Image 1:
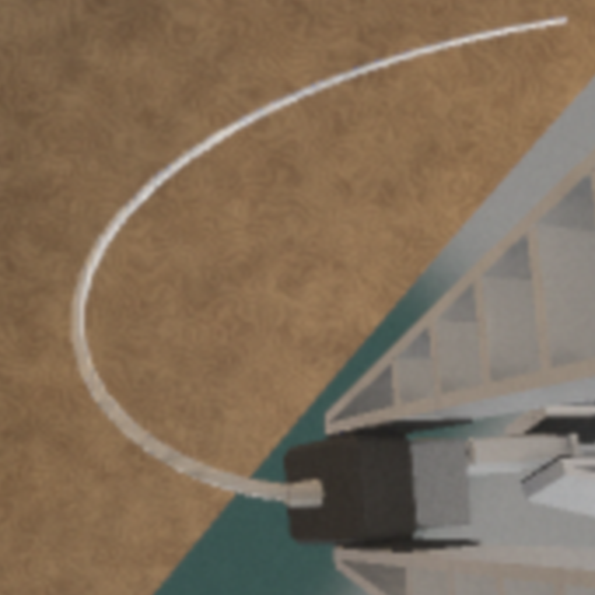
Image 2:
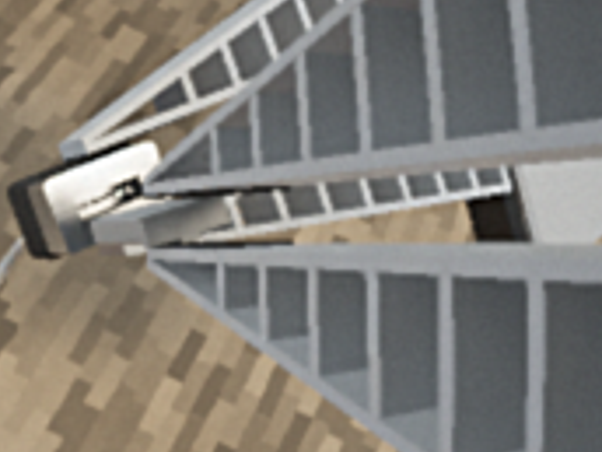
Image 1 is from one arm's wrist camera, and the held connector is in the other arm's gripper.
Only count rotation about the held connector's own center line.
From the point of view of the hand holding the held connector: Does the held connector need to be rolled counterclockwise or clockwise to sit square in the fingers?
clockwise
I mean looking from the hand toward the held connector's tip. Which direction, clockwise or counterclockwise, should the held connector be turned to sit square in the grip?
clockwise
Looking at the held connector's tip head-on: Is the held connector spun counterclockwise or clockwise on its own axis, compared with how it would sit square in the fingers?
clockwise
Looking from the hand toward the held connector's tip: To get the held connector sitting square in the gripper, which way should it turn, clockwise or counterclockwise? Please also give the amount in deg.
clockwise, 12.9°
